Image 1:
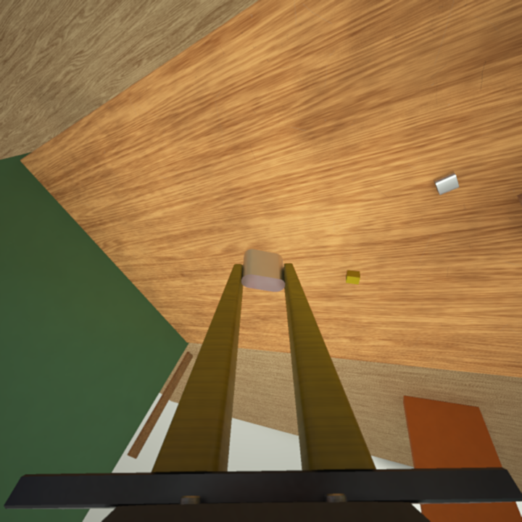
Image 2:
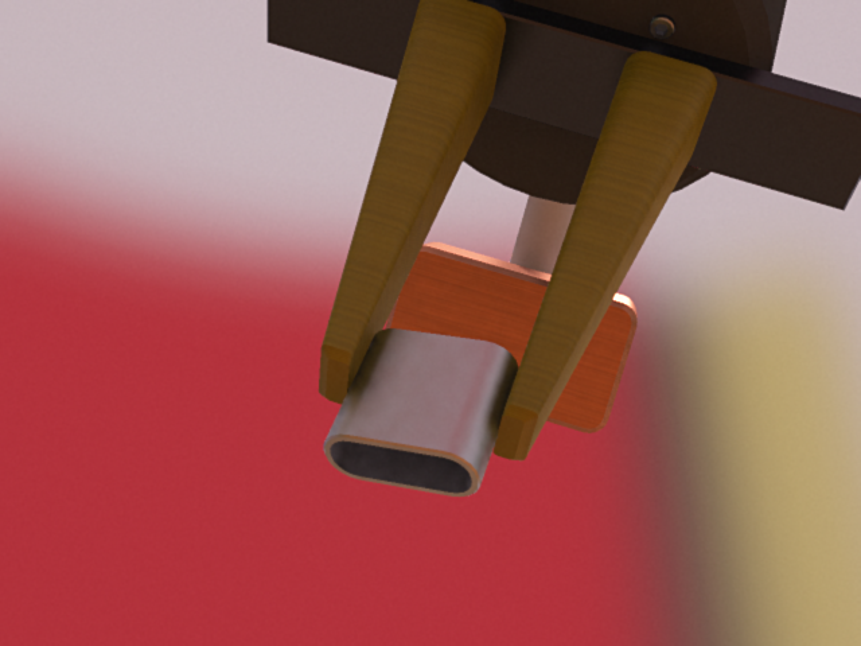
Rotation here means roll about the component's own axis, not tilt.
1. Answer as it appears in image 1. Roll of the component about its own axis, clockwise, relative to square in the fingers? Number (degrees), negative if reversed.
+15

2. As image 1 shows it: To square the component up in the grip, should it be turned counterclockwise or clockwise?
counterclockwise

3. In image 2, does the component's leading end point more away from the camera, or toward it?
toward

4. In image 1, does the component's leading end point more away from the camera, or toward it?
away

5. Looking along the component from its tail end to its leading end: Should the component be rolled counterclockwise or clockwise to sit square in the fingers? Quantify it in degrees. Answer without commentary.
15° counterclockwise
